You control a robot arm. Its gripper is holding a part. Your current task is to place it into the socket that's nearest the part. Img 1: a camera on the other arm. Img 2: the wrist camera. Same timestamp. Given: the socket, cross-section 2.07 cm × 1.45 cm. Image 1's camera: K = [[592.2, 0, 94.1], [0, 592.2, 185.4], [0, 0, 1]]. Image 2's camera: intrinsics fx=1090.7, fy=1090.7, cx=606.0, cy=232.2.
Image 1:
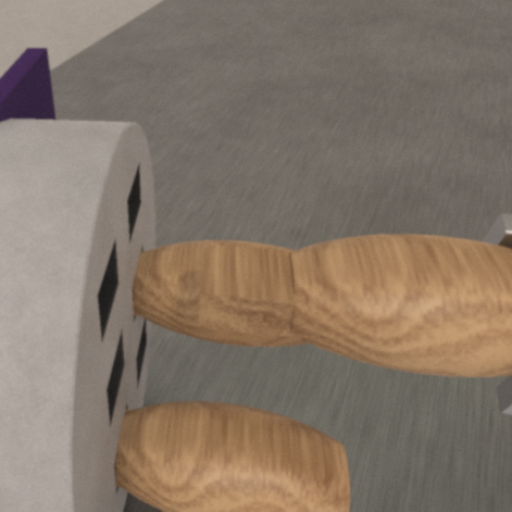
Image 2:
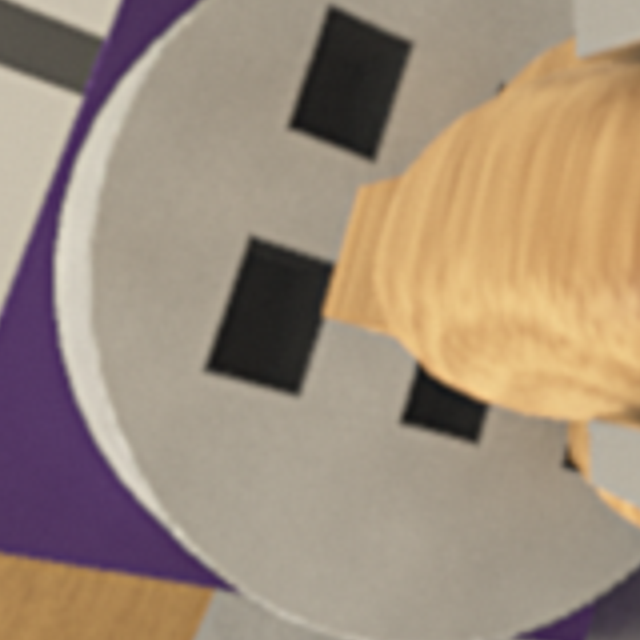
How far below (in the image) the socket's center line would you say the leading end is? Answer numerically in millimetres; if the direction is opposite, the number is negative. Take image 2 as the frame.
-8.3

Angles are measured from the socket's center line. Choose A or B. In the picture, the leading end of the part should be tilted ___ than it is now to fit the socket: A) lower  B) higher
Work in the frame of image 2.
B

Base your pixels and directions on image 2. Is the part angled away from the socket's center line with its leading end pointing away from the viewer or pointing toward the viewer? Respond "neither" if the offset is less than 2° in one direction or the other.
neither

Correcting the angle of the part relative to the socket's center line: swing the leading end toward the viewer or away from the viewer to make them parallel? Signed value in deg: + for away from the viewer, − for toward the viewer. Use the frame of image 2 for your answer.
1

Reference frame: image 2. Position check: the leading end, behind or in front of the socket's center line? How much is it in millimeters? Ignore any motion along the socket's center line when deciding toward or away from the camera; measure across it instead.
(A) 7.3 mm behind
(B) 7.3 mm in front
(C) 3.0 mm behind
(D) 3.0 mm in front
A

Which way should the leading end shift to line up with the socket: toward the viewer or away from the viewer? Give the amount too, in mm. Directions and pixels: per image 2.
toward, 7.3 mm
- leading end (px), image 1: [200, 285]
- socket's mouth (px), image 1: [109, 288]
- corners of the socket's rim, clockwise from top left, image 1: [115, 240], [118, 283], [102, 340], [97, 295]
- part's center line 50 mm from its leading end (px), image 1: [409, 301]
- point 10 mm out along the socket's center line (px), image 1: [148, 292]
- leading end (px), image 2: [374, 264]
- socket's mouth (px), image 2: [274, 316]
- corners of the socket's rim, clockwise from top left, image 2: [251, 237], [339, 267], [297, 394], [206, 369]
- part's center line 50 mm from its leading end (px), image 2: [560, 245]
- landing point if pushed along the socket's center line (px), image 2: [324, 265]
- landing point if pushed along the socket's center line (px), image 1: [117, 277]

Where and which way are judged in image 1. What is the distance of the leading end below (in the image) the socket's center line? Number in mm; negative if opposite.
-3.0

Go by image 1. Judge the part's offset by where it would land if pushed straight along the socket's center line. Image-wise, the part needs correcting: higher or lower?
Lower

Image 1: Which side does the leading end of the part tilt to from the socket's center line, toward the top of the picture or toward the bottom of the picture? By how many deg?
down, 1°

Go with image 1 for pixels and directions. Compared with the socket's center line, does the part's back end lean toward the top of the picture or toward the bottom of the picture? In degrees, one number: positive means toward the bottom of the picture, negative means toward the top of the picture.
-1
